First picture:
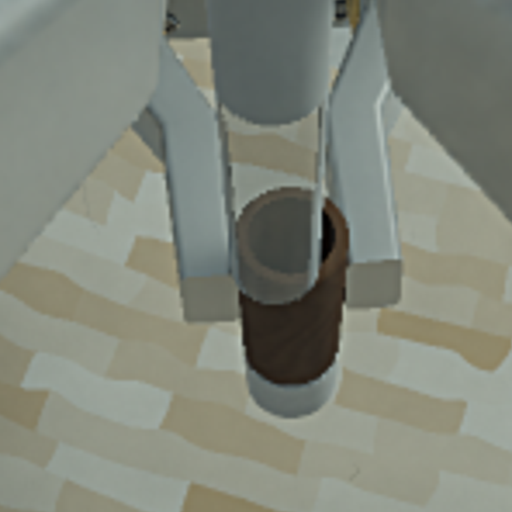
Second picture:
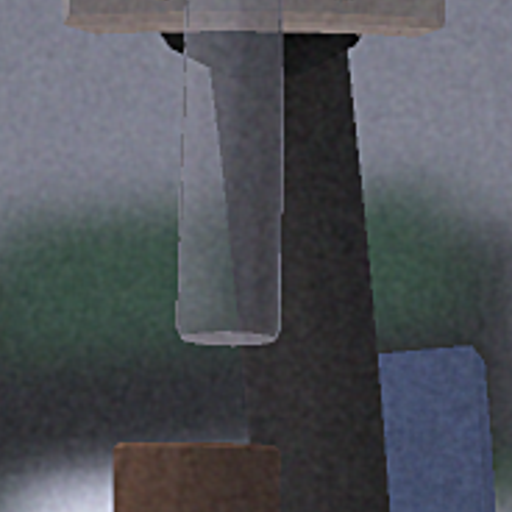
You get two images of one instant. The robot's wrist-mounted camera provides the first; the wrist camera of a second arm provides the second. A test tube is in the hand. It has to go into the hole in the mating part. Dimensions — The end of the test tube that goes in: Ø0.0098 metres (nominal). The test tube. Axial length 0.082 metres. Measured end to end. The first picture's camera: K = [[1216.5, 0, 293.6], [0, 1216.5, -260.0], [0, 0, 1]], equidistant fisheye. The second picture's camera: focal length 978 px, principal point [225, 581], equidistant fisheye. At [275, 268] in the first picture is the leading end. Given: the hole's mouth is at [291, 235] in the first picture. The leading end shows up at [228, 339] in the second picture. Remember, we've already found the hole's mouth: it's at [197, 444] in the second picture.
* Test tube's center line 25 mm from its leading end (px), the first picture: [273, 163]
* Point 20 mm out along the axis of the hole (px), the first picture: [291, 155]
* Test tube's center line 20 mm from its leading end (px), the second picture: [231, 141]
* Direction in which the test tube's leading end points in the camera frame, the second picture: [-0.02, 1.00, 0.10]
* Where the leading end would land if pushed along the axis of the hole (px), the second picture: [226, 448]
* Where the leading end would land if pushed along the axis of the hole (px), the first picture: [276, 303]
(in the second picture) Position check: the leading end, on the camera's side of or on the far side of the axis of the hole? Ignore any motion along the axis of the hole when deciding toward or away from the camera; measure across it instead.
Far side
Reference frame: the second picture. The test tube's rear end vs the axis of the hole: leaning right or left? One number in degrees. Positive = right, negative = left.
0
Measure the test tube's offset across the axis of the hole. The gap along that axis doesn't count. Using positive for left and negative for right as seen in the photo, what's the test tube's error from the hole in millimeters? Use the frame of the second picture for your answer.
-3 mm
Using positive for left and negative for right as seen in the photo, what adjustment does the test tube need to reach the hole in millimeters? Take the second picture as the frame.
+3 mm
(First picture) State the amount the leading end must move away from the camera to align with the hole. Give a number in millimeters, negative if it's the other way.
+9
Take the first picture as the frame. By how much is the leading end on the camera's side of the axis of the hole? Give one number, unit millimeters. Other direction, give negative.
+9
